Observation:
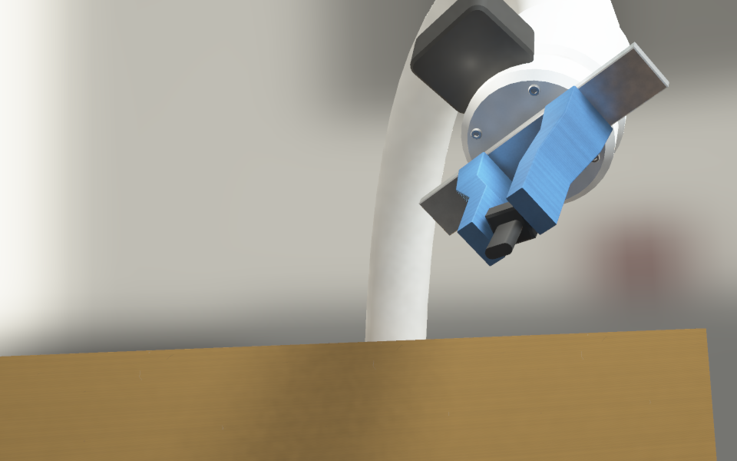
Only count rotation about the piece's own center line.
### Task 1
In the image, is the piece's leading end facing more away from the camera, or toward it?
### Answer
toward
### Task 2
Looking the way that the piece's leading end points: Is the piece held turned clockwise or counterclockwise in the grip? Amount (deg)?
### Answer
counterclockwise, 16°
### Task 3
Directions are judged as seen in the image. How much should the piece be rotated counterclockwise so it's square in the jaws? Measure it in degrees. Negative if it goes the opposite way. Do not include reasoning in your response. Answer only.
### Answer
16
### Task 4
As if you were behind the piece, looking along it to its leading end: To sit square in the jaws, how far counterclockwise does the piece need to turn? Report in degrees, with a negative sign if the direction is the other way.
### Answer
-16
